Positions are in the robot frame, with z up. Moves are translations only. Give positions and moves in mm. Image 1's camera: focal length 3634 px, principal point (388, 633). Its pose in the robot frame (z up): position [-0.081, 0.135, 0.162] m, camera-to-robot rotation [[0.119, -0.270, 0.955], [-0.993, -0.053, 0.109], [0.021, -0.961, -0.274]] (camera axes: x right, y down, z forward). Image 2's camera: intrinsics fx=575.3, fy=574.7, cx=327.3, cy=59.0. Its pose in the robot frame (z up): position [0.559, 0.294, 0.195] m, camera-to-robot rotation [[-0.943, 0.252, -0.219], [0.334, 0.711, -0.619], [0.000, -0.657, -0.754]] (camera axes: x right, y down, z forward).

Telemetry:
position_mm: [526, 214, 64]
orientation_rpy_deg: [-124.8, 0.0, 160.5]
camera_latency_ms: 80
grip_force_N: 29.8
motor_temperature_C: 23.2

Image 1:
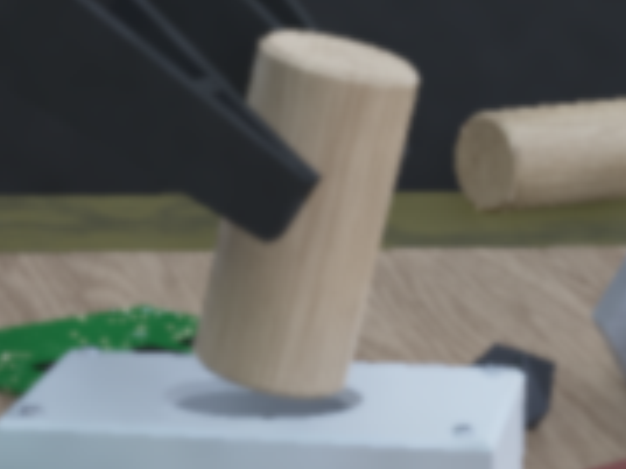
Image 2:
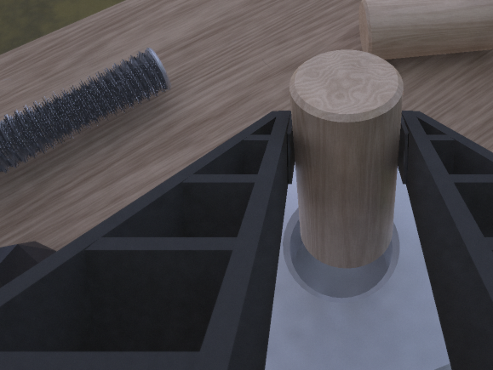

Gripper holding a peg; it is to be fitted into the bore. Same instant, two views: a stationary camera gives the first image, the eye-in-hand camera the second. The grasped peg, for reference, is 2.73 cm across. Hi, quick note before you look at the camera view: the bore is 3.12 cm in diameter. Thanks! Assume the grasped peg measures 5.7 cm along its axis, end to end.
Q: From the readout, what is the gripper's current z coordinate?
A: 64 mm

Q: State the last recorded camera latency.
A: 80 ms

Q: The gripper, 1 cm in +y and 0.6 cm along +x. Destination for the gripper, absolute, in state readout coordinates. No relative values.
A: [532, 224, 64]
